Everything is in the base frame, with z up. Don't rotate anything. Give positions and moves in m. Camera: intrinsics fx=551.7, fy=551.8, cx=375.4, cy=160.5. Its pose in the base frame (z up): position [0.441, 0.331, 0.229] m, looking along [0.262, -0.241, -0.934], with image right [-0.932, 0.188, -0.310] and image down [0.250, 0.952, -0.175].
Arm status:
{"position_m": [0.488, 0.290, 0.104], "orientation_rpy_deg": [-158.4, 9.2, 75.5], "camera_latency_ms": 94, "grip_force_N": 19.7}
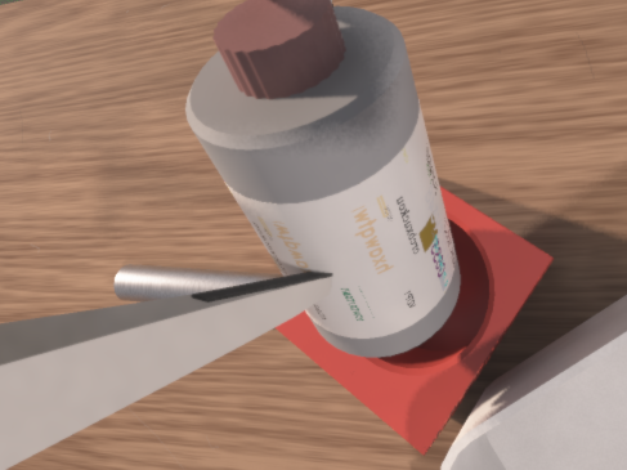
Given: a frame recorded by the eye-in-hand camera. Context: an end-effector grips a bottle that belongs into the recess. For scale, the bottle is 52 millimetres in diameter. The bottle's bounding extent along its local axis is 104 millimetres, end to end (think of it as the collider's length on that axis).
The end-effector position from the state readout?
[0.488, 0.290, 0.104]
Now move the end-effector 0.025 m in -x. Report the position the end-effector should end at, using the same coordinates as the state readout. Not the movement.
[0.463, 0.290, 0.104]
